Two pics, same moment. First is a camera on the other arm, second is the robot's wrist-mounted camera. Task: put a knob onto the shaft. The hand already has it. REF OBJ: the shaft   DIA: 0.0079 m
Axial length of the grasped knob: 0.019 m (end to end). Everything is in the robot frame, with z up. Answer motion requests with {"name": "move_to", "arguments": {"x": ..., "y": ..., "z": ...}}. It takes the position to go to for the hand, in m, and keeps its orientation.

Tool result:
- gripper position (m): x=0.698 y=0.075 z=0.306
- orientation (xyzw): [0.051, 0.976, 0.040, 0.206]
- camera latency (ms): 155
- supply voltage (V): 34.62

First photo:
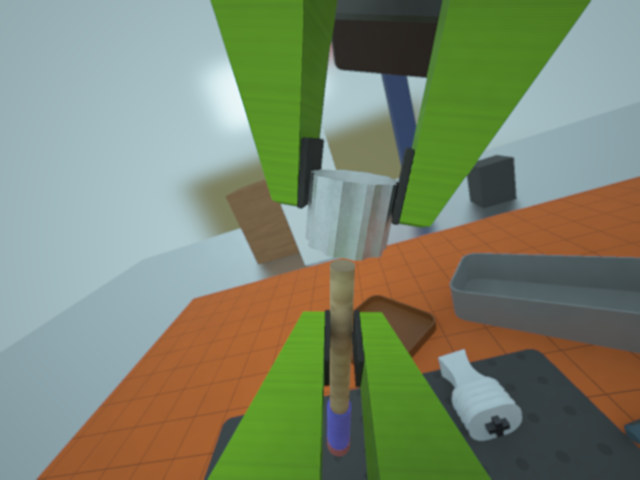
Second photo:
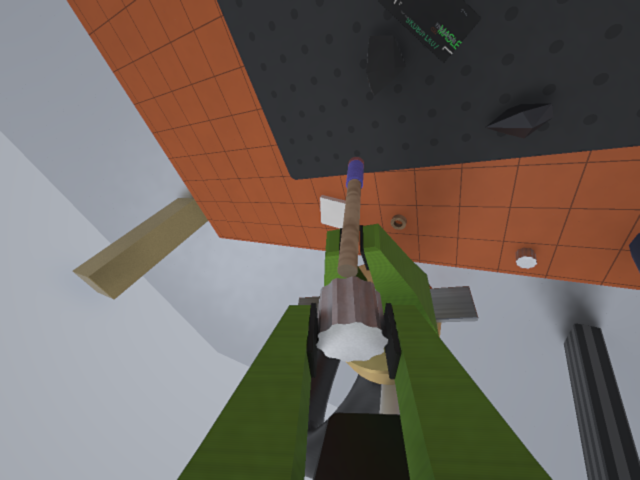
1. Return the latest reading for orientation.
[0.051, 0.976, 0.040, 0.206]
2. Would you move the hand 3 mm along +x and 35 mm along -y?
{"name": "move_to", "arguments": {"x": 0.701, "y": 0.040, "z": 0.306}}
